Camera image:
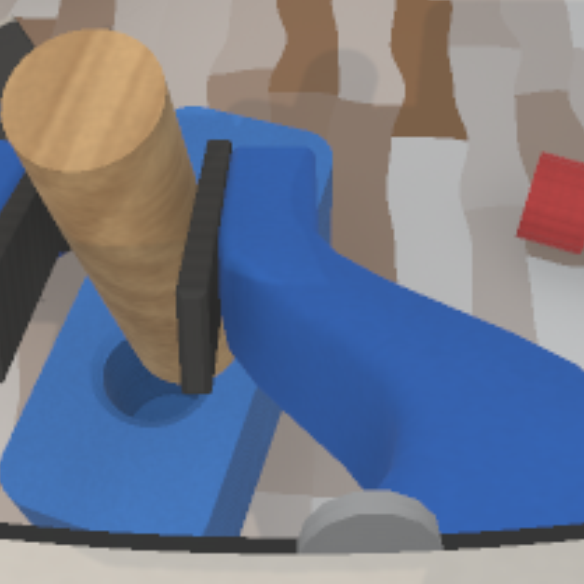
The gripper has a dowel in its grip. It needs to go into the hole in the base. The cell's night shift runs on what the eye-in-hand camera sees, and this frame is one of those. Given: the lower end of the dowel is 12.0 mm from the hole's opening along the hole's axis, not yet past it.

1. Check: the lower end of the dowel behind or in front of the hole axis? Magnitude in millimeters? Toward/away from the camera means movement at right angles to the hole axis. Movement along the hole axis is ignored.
in front, 2.1 mm

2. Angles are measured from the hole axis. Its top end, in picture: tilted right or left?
left

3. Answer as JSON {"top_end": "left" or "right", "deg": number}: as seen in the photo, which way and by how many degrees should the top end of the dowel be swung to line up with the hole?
{"top_end": "right", "deg": 5}

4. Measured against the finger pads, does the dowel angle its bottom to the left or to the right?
right

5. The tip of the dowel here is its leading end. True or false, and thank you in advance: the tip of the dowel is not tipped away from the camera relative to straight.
False

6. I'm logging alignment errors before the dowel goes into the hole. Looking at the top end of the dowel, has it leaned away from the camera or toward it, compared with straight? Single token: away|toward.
toward
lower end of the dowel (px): (187, 332)
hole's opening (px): (152, 370)
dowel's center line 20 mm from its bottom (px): (154, 261)
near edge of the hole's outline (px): (163, 415)
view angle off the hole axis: 26°
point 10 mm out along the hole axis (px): (141, 335)
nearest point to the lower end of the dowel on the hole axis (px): (138, 327)
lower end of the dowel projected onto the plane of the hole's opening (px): (197, 375)
